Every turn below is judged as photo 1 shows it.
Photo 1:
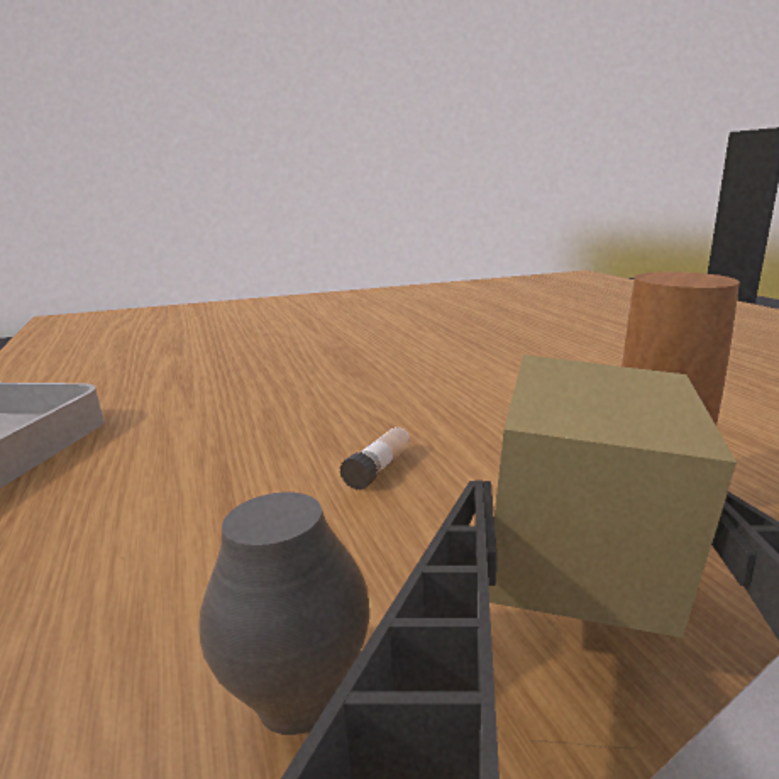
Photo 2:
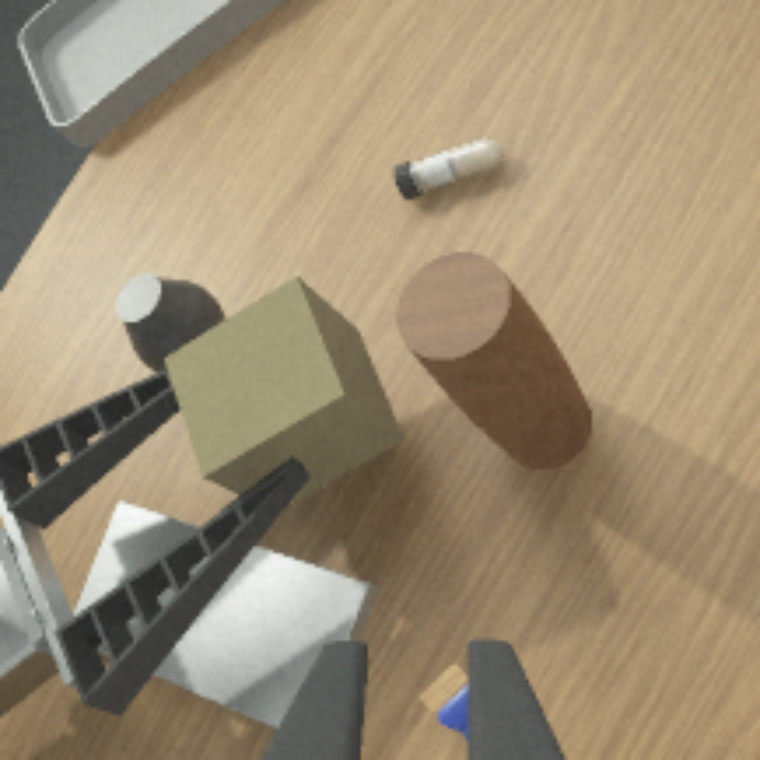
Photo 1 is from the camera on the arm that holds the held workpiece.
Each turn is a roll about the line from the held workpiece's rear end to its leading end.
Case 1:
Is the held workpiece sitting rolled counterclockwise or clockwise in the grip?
clockwise
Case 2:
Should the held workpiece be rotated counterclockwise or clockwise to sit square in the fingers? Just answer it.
counterclockwise
